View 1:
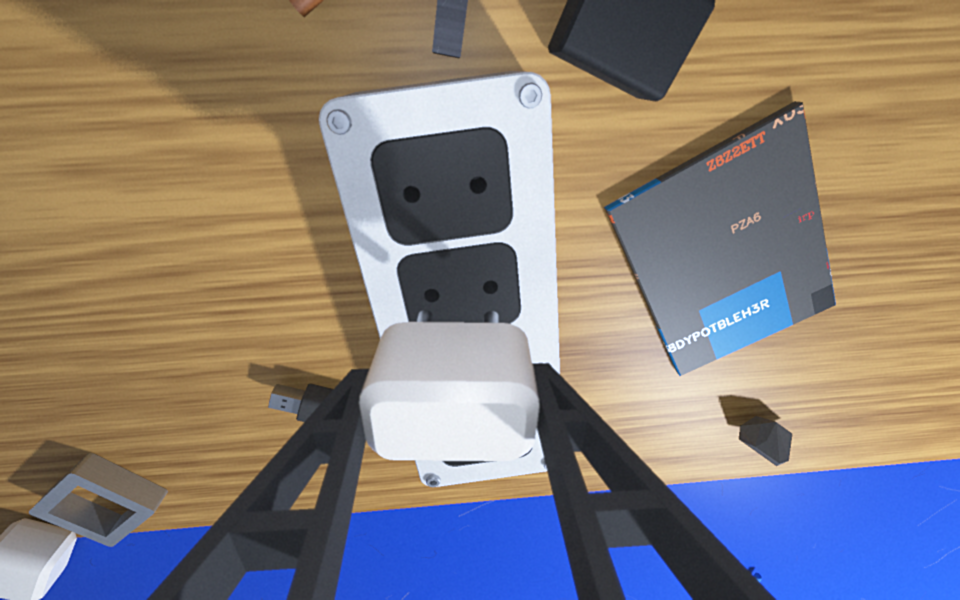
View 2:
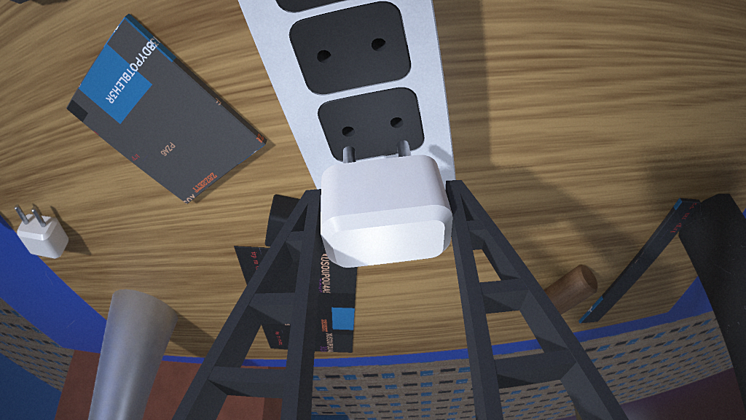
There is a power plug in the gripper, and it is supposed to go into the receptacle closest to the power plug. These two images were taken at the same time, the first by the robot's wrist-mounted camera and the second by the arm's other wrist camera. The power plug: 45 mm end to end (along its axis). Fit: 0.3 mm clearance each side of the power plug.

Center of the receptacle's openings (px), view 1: (461, 291)
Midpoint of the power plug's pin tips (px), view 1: (458, 315)
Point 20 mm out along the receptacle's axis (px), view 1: (463, 324)
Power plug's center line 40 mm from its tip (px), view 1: (450, 416)
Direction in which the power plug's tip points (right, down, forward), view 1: [0.00, -0.50, 0.87]
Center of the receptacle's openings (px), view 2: (372, 127)
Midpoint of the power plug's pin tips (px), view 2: (375, 147)
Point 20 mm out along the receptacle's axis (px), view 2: (372, 160)
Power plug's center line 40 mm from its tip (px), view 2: (387, 232)
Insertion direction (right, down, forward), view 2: [-0.01, -0.73, 0.68]
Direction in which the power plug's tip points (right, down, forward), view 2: [-0.08, -0.71, 0.69]
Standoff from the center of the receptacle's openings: 13.7 mm
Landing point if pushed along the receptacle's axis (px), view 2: (375, 125)
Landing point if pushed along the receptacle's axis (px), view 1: (457, 293)

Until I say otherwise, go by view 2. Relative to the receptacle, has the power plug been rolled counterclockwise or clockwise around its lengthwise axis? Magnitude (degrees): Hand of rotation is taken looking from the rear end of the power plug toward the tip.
Clockwise, 8°

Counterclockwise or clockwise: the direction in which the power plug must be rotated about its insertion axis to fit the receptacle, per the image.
counterclockwise

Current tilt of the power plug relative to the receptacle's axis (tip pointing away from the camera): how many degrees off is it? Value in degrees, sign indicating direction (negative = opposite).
1

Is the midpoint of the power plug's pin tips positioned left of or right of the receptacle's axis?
Right

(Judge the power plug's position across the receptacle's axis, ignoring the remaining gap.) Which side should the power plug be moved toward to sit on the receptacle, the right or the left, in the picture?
left

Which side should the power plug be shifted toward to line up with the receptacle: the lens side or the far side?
the far side

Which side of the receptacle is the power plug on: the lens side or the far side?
the lens side

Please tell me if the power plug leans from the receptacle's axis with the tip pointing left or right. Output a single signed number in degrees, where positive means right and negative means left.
-4
